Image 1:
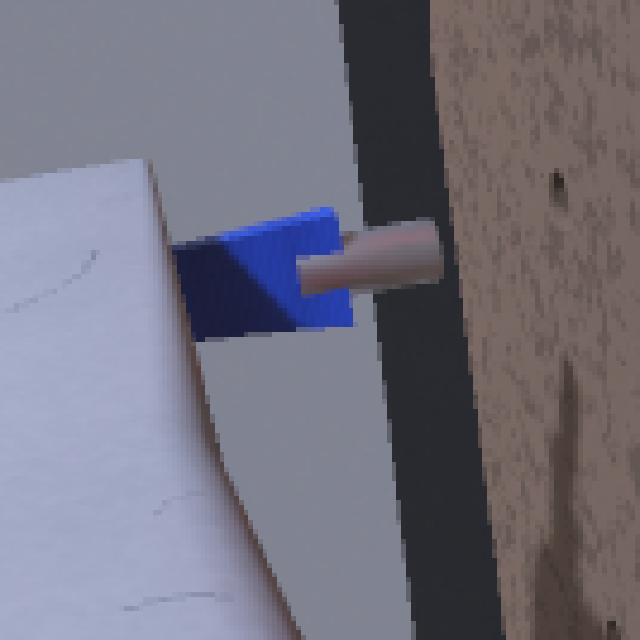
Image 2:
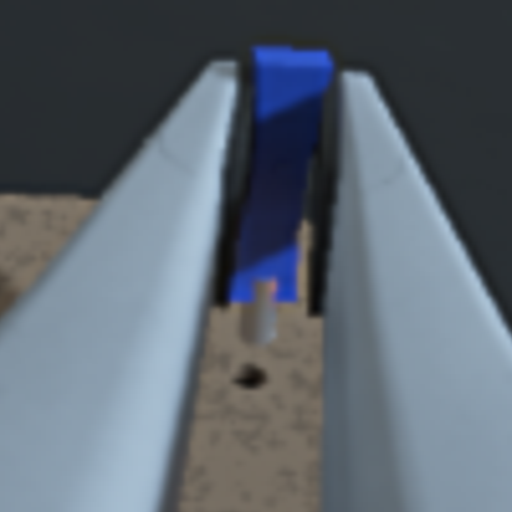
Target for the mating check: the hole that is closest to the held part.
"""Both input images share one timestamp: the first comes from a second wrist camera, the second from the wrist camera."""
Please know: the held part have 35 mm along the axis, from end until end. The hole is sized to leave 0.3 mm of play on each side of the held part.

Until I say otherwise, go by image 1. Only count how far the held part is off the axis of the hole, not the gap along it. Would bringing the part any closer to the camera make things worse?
Yes

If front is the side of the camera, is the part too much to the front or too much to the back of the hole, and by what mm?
Too much to the front, 3 mm.

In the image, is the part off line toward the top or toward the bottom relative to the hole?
Toward the bottom
